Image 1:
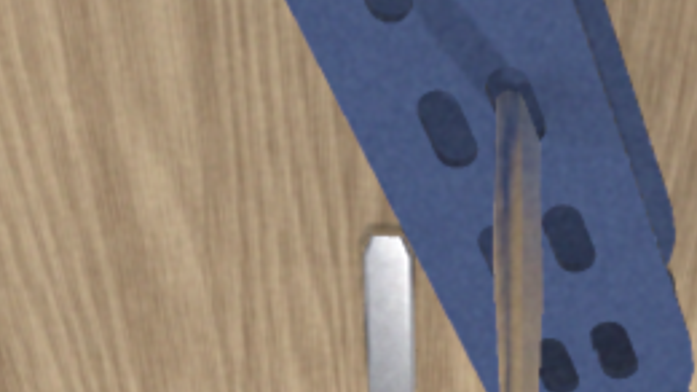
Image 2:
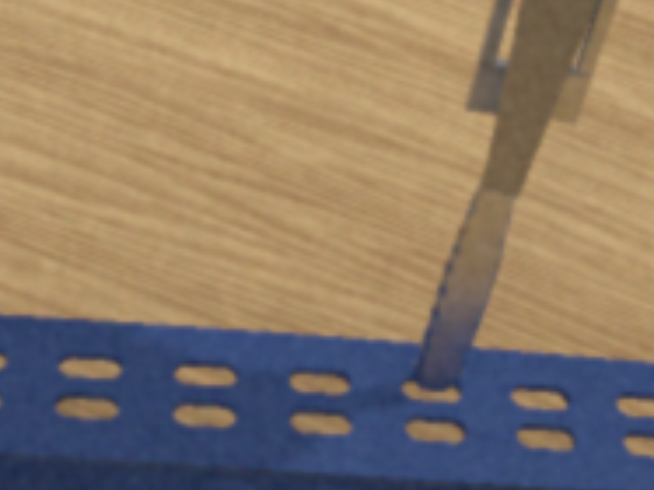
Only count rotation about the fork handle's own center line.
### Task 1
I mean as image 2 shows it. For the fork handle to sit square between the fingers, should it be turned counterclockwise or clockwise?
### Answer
clockwise
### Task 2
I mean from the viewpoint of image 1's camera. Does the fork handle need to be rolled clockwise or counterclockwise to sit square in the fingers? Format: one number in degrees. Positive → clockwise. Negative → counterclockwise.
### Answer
+20
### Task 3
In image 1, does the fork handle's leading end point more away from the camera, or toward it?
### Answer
away
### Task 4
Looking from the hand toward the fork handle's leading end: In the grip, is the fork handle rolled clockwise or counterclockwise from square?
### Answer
counterclockwise
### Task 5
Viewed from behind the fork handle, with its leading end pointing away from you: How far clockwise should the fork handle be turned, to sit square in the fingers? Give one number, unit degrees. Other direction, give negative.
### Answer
+20
